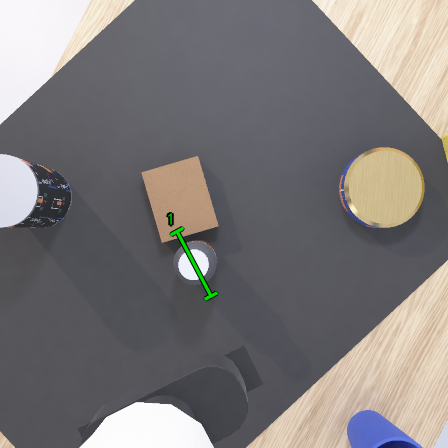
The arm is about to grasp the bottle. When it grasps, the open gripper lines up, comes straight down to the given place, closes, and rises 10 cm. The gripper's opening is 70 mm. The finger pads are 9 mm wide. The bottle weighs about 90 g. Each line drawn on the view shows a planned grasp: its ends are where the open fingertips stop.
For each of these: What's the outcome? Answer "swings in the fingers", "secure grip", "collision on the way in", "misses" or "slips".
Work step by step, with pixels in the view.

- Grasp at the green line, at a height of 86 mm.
Open fingertips: [177, 231] and [211, 296]
Way in: clear.
The fingers overlap it by 18 mm from their tips.
Width at the pads: 28 mm
Once gripped, the pads press on it head-on.
Weight: about 90 g
Center of mass: [196, 261], 1 mm horizontally from the middle of where it's gripped
The pads can hold that.
Answer: secure grip
